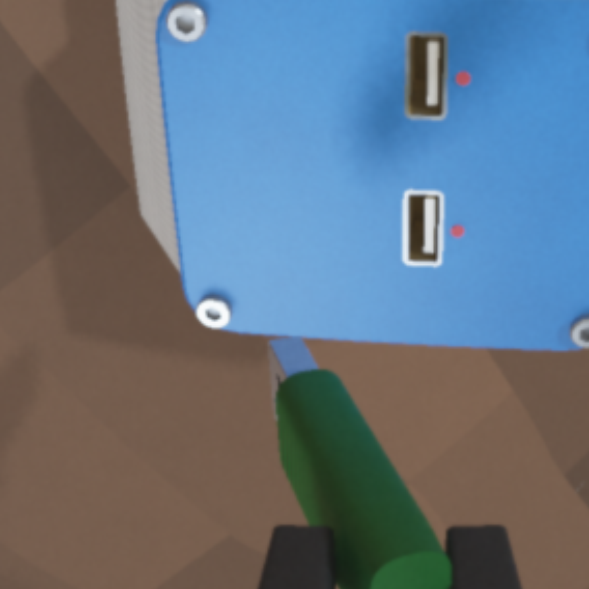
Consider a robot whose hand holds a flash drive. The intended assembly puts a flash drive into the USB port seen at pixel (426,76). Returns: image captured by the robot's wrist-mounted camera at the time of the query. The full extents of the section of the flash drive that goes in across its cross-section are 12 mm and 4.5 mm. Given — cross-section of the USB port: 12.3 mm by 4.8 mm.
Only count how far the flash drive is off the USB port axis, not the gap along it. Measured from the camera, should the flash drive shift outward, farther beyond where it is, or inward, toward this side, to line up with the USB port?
Inward

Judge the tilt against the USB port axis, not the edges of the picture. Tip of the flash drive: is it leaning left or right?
Left.

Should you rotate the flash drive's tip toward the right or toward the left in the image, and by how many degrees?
Toward the right, 22°

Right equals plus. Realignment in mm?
10.0 mm

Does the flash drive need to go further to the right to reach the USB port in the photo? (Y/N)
Y

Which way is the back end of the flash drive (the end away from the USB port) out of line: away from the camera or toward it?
Toward it

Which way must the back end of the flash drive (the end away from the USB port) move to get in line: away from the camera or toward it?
Away from the camera

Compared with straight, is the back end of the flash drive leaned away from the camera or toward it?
Toward the camera
